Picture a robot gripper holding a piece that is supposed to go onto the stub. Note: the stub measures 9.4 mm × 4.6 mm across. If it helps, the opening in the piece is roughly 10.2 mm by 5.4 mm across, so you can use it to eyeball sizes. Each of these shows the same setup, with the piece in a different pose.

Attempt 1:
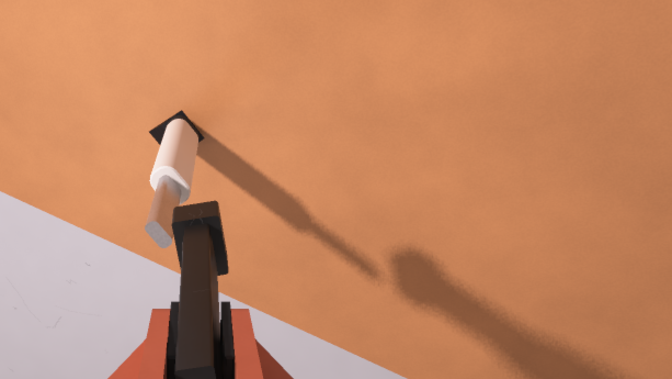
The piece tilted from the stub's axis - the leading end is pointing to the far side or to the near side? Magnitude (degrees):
3° to the far side

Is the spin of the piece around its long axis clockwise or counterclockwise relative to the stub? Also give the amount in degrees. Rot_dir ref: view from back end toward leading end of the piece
28° clockwise

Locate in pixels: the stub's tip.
(158, 234)

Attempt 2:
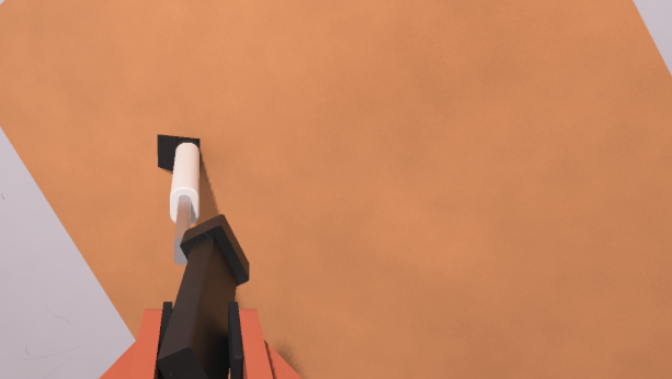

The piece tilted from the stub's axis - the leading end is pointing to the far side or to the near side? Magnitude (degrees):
6° to the far side

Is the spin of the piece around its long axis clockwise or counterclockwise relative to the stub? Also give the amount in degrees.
28° counterclockwise

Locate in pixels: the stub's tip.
(181, 251)

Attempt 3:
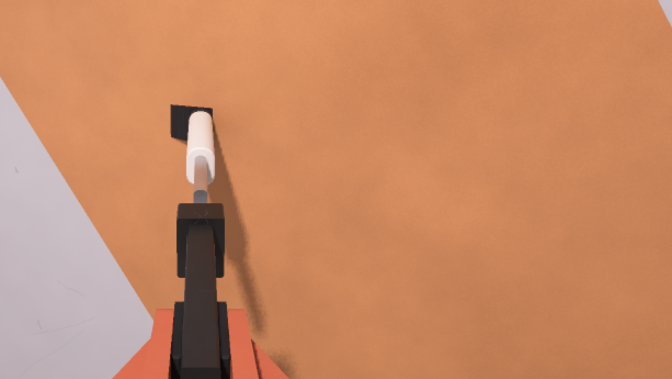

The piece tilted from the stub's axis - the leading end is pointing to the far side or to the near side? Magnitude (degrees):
0°

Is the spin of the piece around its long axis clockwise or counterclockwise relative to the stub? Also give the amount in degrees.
0°

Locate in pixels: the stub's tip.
(200, 203)

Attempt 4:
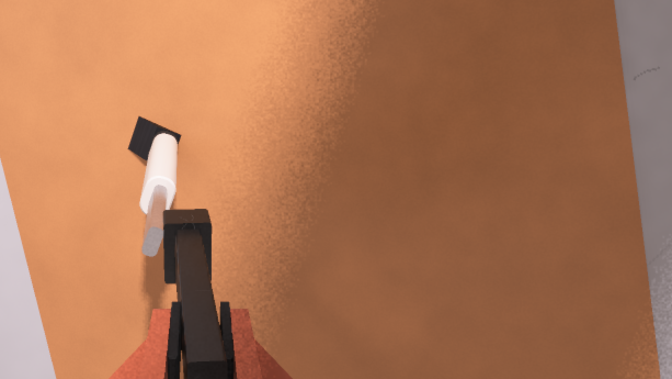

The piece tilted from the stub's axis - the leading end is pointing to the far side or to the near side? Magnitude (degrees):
2° to the far side

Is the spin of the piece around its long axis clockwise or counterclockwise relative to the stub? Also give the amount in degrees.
20° counterclockwise

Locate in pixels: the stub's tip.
(152, 241)

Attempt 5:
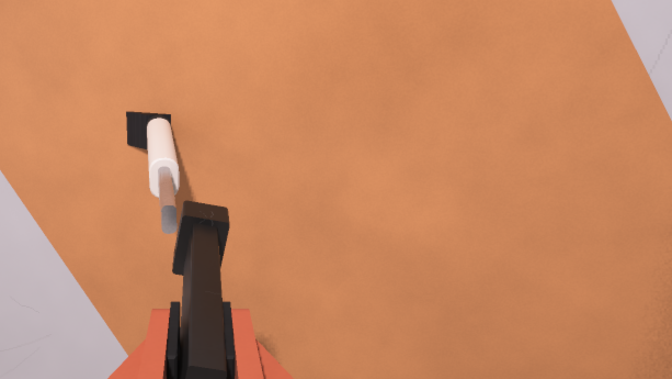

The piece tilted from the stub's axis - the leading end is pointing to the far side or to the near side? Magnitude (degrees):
1° to the far side

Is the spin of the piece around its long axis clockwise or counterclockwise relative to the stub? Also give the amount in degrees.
10° clockwise

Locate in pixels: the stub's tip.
(169, 219)

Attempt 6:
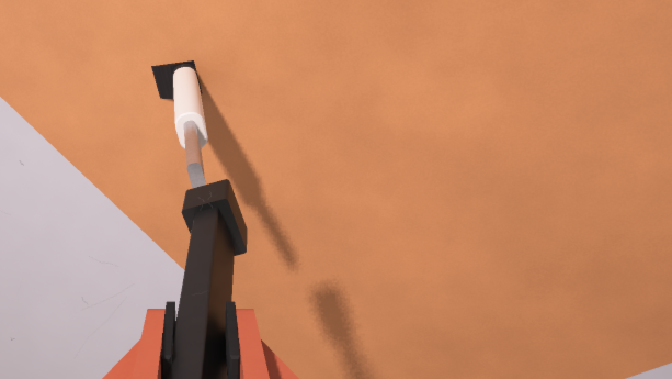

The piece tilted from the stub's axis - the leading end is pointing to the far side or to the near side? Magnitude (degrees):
0°

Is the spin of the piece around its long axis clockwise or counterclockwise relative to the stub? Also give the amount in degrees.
6° counterclockwise

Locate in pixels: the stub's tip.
(196, 176)
